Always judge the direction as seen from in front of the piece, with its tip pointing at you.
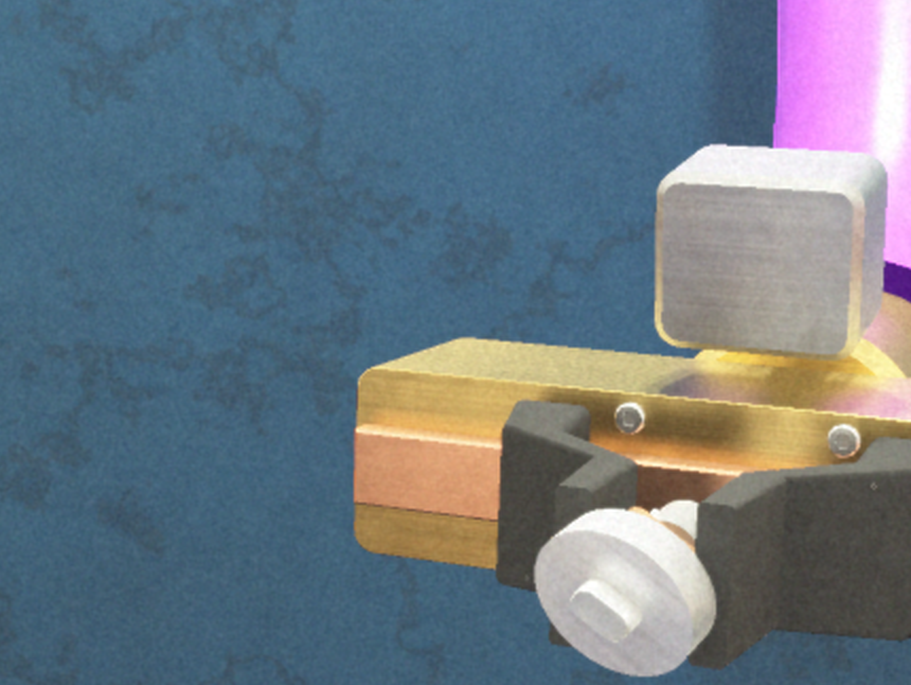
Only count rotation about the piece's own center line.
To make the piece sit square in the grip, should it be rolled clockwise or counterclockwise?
counterclockwise
